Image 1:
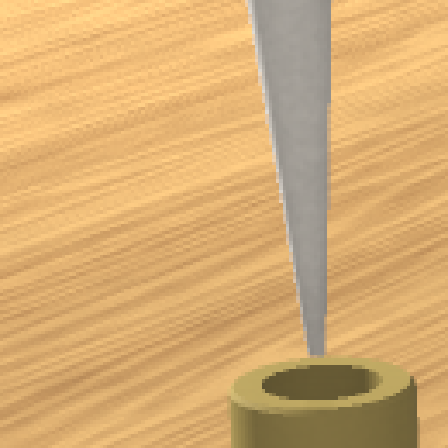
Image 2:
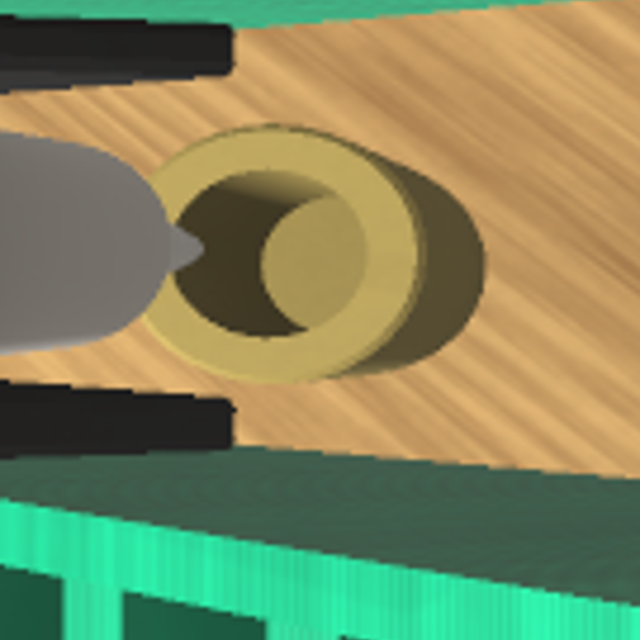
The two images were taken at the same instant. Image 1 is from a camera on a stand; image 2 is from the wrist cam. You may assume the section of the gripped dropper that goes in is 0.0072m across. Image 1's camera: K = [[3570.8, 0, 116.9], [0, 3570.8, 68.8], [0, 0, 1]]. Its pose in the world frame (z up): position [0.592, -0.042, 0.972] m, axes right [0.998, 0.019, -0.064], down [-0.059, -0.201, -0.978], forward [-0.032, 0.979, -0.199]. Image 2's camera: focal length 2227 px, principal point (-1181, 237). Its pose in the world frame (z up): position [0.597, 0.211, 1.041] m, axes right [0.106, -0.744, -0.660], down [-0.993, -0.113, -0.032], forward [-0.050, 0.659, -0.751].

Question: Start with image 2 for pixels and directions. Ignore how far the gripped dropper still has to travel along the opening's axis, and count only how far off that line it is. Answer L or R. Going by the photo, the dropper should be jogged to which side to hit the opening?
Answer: R
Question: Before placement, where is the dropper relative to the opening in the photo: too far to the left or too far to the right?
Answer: It's too far to the left.
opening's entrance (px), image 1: (321, 382)
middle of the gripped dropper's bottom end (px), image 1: (317, 354)
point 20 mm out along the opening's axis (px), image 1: (308, 139)
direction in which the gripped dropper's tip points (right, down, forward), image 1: [0.09, 0.98, 0.20]
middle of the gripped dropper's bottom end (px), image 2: (188, 248)
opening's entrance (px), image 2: (265, 253)
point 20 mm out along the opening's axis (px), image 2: (198, 243)
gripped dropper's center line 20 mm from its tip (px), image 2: (112, 246)
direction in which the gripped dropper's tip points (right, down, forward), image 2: [0.66, 0.01, 0.75]
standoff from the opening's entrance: 1 mm
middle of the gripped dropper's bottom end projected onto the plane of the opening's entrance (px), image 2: (192, 249)
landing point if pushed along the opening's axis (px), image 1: (317, 369)
